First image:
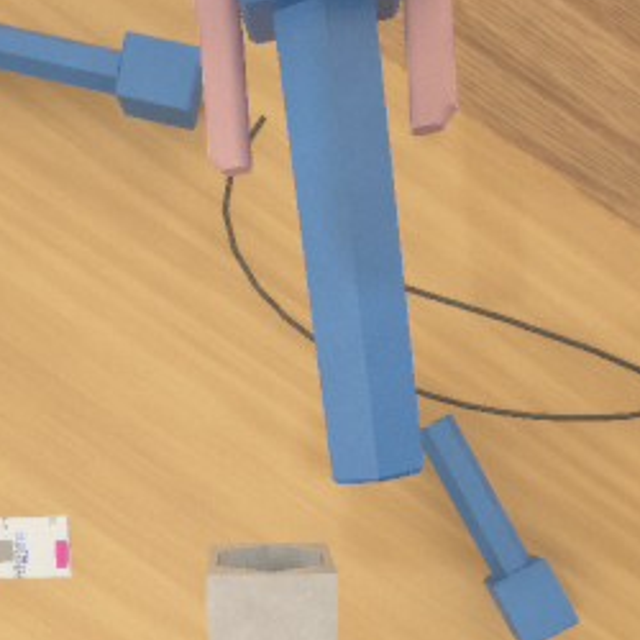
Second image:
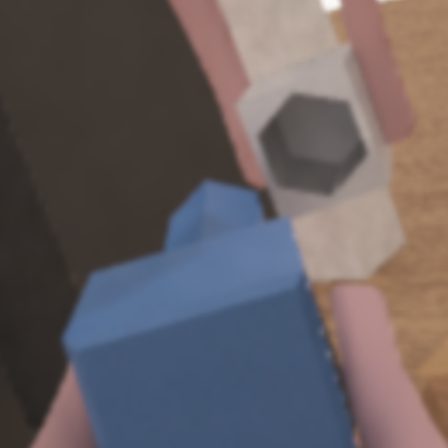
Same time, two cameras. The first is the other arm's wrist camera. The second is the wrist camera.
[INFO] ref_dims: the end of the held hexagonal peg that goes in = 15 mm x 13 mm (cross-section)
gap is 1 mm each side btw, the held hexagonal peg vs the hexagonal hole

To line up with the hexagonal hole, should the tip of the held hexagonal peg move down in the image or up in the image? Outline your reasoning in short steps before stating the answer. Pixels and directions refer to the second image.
Tip at (220, 227), hexagonal hole at (312, 144)
Gap along the axis ≈ 10.8 mm
Pushed straight in, it lands at (230, 211)
Its miss has a component of 69.3 px down in the image
Scale that way ≈ 6.36 px/mm
Offset = 69.3 / 6.36 = 10.9 mm
Answer: Up
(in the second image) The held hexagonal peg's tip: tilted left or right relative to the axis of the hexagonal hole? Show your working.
Tip at (220, 227)
50 mm back along its center line: (220, 311)
If it were straight, that would be at (163, 329)
The difference has a component of 56.4 px right
At about 8.84 px/mm, that's 56.4 / 8.84 = 6.4 mm
Its back end leans asin(6.4 / 50) = 7° that way, so its tip points left
Answer: Left
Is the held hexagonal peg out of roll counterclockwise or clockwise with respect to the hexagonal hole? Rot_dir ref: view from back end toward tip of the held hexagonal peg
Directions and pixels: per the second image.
Clockwise
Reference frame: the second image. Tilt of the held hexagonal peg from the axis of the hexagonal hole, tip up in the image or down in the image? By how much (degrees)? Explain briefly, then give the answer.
Tip at (220, 227)
50 mm back along its center line: (220, 311)
If it were straight, that would be at (163, 329)
The difference has a component of 19.9 px up in the image
At about 8.56 px/mm, that's 19.9 / 8.56 = 2.3 mm
Its back end leans asin(2.3 / 50) = 3° that way, so its tip points down in the image
Answer: Down, 3 deg
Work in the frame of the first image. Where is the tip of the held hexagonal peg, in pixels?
(377, 475)
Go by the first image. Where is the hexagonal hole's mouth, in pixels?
(270, 557)
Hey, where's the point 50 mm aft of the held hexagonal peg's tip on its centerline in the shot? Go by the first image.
(333, 104)
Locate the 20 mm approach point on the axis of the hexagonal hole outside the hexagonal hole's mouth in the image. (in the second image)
(303, 169)
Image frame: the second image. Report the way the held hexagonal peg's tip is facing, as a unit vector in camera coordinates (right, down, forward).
[0.02, -0.18, 0.98]
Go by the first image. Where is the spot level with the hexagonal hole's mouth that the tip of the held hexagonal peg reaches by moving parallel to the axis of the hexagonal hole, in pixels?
(375, 548)
